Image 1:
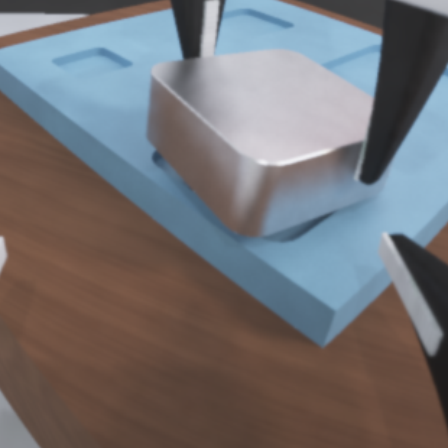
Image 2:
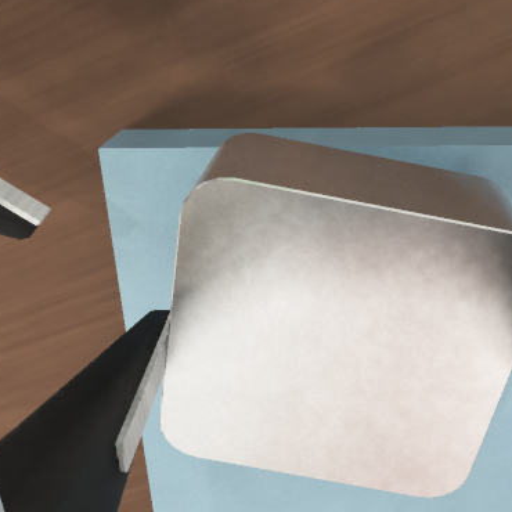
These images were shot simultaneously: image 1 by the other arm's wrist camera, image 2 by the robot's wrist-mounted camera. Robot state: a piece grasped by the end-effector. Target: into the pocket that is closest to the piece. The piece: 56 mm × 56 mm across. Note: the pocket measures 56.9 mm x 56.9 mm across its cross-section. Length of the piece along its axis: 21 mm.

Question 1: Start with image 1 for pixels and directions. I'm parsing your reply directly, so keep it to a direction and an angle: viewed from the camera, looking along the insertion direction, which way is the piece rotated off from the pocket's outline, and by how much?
clockwise 11°
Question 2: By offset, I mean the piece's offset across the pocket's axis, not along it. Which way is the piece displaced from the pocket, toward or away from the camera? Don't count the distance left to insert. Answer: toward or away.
toward
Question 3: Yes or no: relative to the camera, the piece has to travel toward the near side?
No
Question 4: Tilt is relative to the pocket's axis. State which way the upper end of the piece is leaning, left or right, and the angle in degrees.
Right, 4 degrees
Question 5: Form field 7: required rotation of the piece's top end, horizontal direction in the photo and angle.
Left, 4°
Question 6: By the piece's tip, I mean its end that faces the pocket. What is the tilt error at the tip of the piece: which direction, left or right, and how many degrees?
Left, 4°
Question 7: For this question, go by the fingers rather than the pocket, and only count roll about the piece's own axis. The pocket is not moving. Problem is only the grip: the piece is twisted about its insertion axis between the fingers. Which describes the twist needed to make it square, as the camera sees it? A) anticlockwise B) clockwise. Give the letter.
A
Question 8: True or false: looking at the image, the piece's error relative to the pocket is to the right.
False
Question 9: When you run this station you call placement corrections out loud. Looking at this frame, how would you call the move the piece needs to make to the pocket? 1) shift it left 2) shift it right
2
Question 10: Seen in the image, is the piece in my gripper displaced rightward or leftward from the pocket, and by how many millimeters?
Leftward, 1.6 mm
